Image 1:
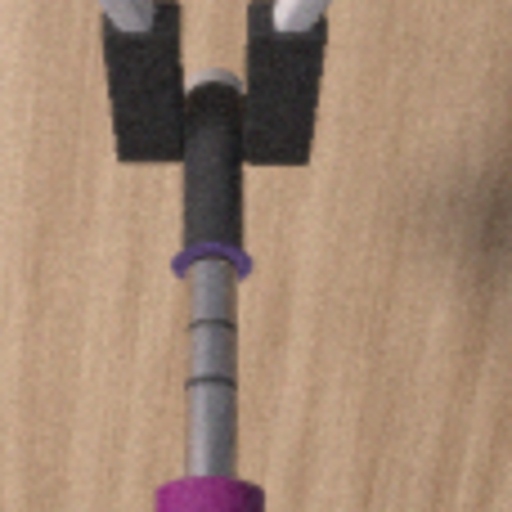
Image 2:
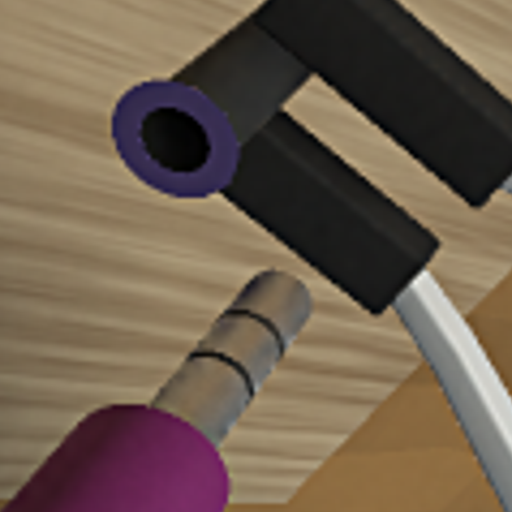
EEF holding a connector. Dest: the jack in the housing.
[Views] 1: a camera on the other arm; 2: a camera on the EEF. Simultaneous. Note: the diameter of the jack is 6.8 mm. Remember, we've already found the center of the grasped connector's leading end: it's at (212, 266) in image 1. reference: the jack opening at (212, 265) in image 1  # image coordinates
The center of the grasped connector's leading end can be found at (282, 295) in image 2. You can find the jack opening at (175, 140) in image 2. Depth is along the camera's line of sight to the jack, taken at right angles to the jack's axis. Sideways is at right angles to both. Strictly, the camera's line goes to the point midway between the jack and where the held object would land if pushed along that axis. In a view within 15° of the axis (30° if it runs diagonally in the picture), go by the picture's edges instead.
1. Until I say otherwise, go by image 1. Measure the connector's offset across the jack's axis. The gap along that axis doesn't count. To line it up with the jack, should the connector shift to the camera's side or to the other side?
the other side

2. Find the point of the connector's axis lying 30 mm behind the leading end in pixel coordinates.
(210, 493)

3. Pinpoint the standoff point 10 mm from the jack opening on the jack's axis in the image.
(212, 326)

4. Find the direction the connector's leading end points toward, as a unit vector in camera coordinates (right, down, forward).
[0.01, -0.90, 0.43]

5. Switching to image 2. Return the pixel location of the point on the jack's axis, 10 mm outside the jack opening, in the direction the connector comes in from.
(130, 180)

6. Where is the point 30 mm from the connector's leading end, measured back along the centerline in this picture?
(149, 471)

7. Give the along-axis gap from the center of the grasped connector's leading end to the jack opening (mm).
9.9 mm

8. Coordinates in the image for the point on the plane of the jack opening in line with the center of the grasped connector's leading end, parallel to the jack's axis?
(317, 250)

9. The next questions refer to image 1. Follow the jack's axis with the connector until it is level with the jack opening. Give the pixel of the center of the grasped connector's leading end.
(212, 201)
